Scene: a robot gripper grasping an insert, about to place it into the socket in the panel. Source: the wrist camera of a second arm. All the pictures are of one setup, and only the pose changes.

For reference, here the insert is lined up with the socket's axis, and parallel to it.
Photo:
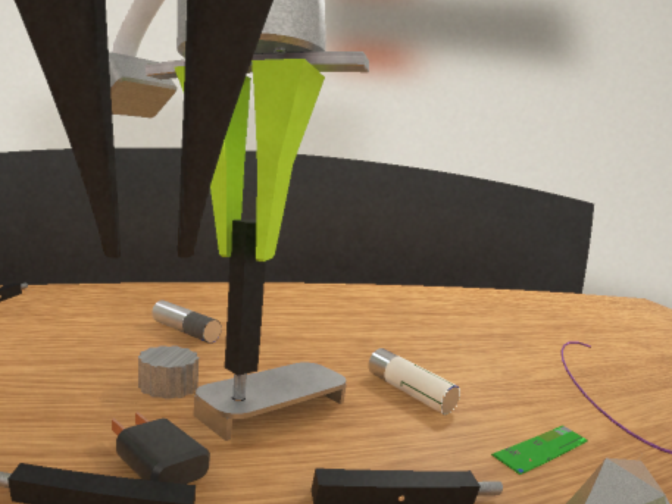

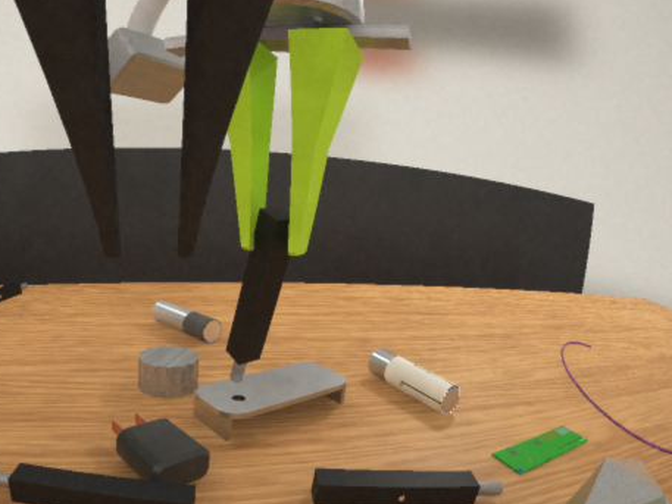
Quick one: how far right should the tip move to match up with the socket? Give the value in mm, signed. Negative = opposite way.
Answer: 2.1
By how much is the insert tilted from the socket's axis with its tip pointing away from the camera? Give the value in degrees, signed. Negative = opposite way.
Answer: 17.7
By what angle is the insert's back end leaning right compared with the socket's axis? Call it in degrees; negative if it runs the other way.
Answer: 9.2
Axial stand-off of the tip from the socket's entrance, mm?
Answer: 11.9 mm

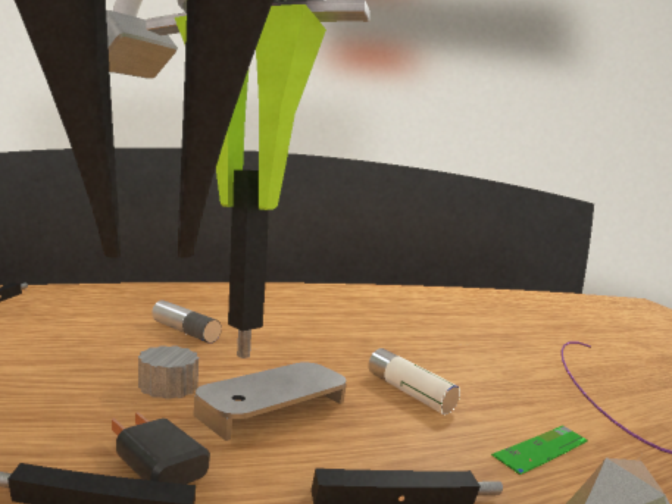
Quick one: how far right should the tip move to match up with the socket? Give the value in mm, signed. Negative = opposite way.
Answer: -0.7
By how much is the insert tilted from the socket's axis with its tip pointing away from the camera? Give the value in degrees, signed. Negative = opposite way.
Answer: -0.2
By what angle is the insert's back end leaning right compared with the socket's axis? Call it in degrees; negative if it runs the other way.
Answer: -0.4
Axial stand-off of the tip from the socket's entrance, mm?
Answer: 23.2 mm

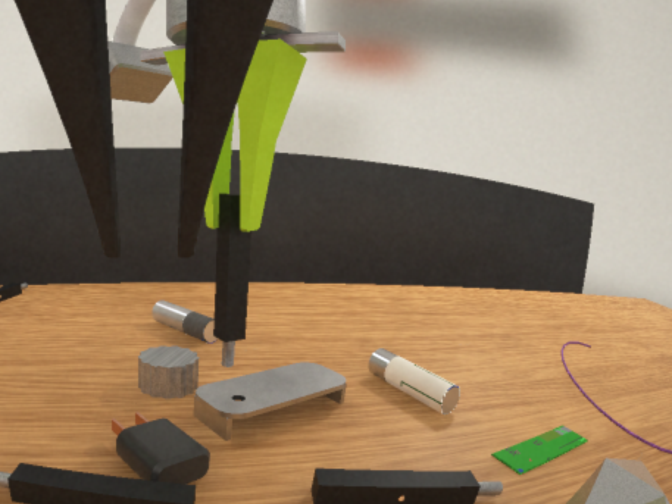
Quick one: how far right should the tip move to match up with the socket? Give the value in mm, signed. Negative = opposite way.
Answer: 6.8
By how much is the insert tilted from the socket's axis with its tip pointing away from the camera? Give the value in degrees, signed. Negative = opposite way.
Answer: 0.0
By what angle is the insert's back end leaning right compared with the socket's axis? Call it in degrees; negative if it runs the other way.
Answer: 0.0
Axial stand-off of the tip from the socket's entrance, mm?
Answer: 11.8 mm

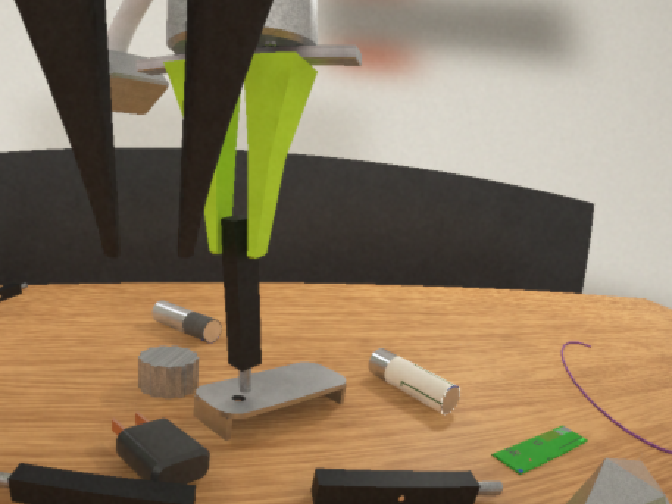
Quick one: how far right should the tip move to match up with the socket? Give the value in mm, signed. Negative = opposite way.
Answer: -3.1
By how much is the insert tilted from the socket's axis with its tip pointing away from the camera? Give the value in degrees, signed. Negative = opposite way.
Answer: 5.8
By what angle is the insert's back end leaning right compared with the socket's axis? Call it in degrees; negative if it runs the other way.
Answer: -5.5
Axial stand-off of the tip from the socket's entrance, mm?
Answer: 3.0 mm

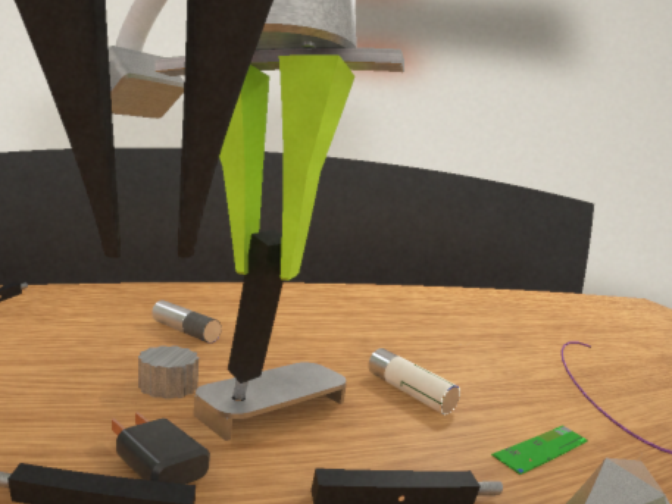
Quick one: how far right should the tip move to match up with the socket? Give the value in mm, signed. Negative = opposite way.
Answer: 0.0
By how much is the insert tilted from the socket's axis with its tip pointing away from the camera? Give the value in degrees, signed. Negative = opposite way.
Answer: 18.2
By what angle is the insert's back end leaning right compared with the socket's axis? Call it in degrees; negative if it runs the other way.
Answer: 6.1
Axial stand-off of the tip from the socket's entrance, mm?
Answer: 1.6 mm

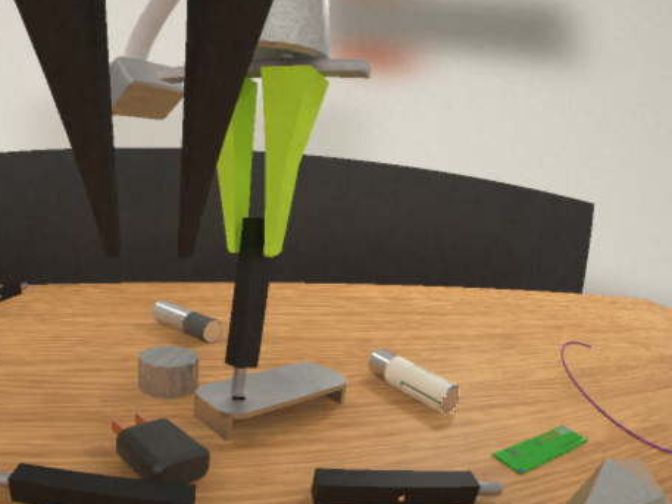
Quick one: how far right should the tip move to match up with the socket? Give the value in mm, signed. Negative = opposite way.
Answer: 1.2
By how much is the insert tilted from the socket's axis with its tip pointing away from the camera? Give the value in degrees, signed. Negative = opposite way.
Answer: -10.6
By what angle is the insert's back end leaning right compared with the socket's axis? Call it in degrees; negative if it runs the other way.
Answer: 4.0
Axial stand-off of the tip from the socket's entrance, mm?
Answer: 2.0 mm

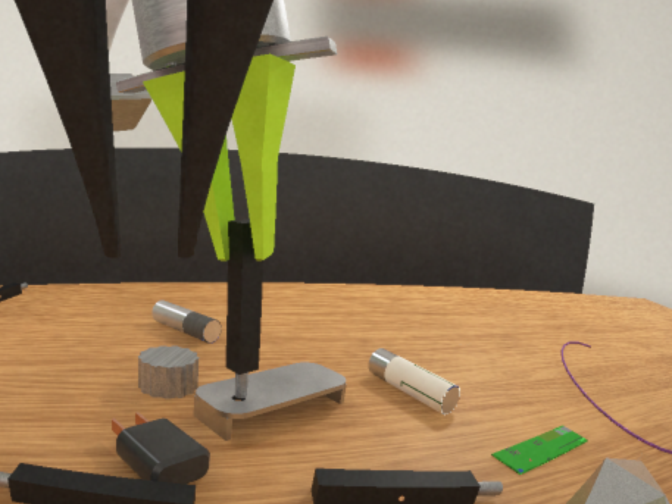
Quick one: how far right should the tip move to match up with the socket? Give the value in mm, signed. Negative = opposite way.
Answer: -0.9
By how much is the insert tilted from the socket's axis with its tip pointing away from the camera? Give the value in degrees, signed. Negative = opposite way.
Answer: 0.7
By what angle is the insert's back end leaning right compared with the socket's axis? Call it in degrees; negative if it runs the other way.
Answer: -1.5
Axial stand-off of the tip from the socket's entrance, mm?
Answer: 0.2 mm
